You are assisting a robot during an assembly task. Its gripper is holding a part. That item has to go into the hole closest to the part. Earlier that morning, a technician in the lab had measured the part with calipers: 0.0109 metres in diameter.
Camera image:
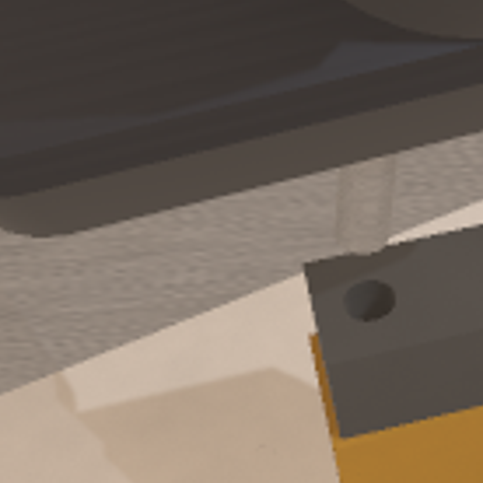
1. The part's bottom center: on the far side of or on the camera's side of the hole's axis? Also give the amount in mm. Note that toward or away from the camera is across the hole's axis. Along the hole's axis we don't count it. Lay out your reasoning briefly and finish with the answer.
Bottom at [361, 239], hole at [369, 300]
Gap along the axis ≈ 19.7 mm
Pushed straight in, it lands at [371, 304]
Its miss has a component of 3.8 px towards the camera
Scale that way ≈ 3.65 px/mm
Offset = 3.8 / 3.65 = 1.0 mm
Final answer: Camera's side, 1.0 mm

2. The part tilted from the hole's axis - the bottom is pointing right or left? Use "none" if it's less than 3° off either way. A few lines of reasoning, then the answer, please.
Bottom at [361, 239]
10 mm back along its center line: [364, 200]
If it were straight, that would be at [355, 204]
The difference has a component of 9.9 px right
At about 5.22 px/mm, that's 9.9 / 5.22 = 1.9 mm
Its top leans asin(1.9 / 10) = 11° that way, so its bottom points left
Final answer: Left
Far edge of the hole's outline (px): [366, 280]
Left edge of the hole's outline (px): [342, 305]
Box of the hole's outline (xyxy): [342, 280, 396, 321]
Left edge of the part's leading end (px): [339, 240]
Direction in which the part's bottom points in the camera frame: [-0.15, 0.78, 0.60]
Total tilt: 12°
